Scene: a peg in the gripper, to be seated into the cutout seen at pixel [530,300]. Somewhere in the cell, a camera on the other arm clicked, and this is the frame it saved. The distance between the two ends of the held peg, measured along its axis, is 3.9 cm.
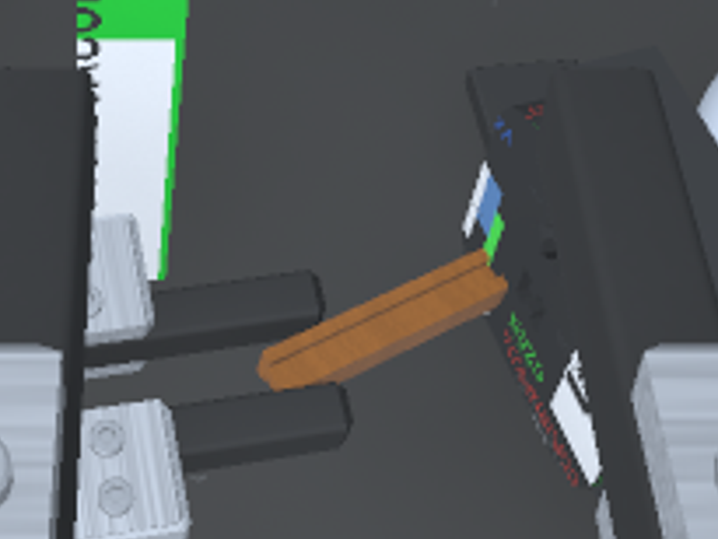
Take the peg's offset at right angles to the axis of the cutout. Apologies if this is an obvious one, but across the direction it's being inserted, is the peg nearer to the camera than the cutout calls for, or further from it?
nearer

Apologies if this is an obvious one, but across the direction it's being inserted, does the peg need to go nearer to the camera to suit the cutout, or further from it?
further

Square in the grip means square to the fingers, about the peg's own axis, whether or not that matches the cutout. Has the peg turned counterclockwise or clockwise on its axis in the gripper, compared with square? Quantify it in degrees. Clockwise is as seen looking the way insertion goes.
Can't tell exactly from this view: somewhere between 7° clockwise and 27° counterclockwise. A closer look or another angle would help.

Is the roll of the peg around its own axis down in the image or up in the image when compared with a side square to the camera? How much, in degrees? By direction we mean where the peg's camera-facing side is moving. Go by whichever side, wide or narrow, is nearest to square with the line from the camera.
Unclear from this view: probably between 38° up and 4° up. I'd look again from closer, or from another side.

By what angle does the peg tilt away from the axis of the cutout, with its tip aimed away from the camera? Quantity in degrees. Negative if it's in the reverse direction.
4

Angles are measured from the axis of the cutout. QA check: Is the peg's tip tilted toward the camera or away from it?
The tip is tilted 4° away from the camera.

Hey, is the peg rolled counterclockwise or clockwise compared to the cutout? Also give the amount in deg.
Unclear from this view: probably between 26° clockwise and 8° counterclockwise. I'd look again from closer, or from another side.

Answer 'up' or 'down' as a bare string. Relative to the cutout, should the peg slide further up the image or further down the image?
down

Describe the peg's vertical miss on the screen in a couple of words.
Too far up

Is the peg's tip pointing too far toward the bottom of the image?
No

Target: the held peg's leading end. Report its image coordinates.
[490, 276]

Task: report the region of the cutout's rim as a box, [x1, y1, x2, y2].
[516, 269, 545, 330]

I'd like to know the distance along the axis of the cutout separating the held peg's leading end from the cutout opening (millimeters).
6.3 mm

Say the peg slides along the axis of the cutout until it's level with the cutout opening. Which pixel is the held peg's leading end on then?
[527, 267]

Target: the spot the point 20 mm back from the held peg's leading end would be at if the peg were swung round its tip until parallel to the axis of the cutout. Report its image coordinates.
[370, 309]
